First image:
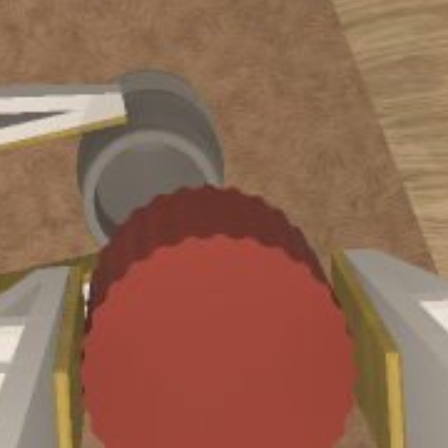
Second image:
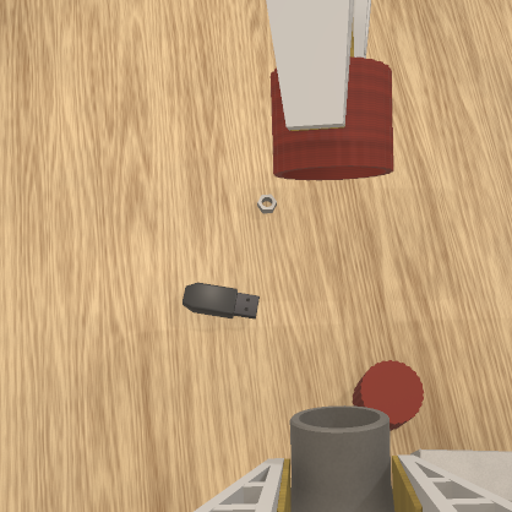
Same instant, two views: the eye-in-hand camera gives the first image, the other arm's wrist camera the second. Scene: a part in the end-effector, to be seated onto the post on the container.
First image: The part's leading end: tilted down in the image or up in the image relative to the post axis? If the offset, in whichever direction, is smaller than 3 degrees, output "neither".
neither
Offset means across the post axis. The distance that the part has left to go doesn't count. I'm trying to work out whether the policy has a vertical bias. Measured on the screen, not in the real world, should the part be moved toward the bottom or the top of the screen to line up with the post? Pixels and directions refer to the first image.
Bottom
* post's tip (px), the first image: (151, 200)
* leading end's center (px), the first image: (207, 302)
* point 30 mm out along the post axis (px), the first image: (154, 244)
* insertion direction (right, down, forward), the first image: [-0.01, -0.01, 1.00]
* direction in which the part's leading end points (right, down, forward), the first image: [0.00, -0.01, 1.00]
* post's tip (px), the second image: (339, 417)
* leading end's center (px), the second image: (333, 173)
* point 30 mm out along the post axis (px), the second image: (336, 300)
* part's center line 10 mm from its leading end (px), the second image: (332, 135)
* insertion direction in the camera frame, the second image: [0.03, 1.00, 0.05]
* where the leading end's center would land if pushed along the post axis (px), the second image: (339, 410)
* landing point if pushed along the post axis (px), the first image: (188, 194)
